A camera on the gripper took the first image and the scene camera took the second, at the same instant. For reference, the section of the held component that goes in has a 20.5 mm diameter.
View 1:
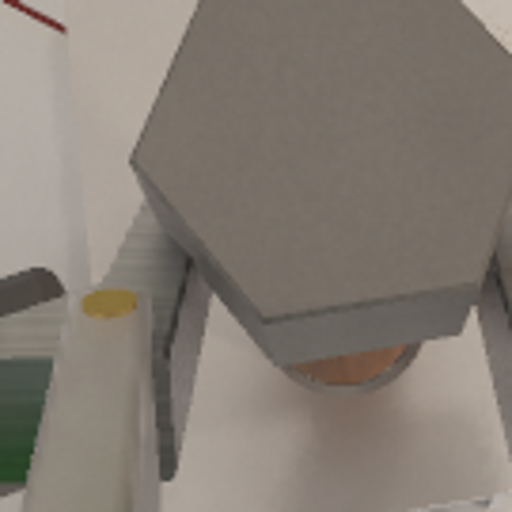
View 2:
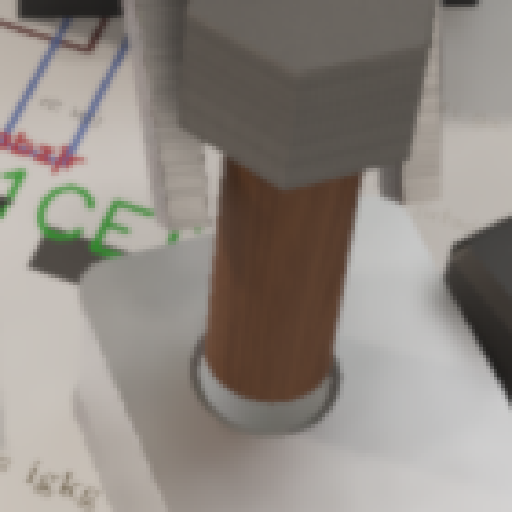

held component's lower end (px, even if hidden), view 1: [341, 314]
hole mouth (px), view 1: [343, 313]
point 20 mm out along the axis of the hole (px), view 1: [342, 264]
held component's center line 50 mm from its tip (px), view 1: [340, 215]
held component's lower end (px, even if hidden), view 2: [267, 361]
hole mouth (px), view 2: [265, 372]
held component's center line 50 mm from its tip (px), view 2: [296, 135]
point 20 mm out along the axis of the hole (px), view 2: [279, 300]
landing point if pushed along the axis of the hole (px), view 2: [265, 368]
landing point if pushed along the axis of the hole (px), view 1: [341, 318]
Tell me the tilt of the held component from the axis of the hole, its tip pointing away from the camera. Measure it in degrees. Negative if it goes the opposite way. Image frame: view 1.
6
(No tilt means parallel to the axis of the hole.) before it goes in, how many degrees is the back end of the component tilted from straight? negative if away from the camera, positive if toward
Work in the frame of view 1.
+6°
